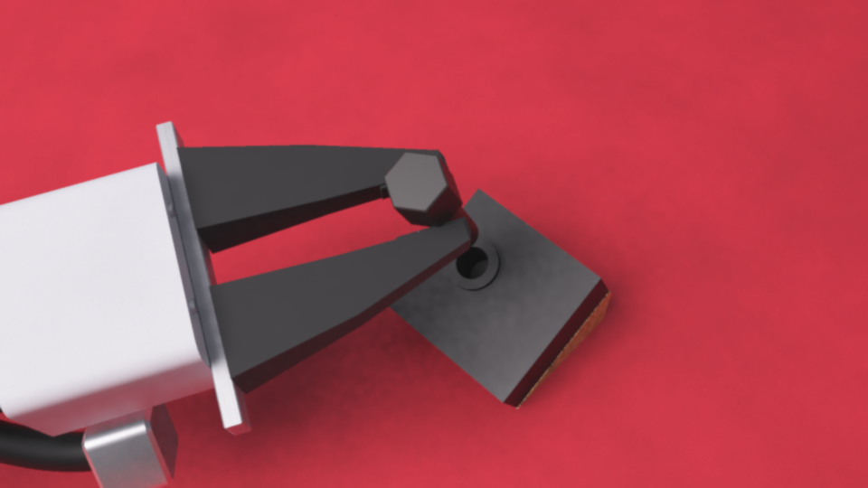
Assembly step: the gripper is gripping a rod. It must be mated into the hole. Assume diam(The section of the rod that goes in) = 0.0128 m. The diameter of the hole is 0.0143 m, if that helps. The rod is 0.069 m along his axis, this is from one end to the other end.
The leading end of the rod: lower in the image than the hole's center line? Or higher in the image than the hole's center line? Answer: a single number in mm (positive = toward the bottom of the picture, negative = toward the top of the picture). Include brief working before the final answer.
Tip at [462, 233], hole at [472, 262]
Gap along the axis ≈ 34.6 mm
Pushed straight in, it lands at [484, 254]
Its miss has a component of 7.6 px toward the top of the picture
Scale that way ≈ 2.3 px/mm
Offset = 7.6 / 2.3 = 3.3 mm
Final answer: -3.3
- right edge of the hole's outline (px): [488, 261]
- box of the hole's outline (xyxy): [455, 246, 488, 279]
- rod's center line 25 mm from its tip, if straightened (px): [444, 216]
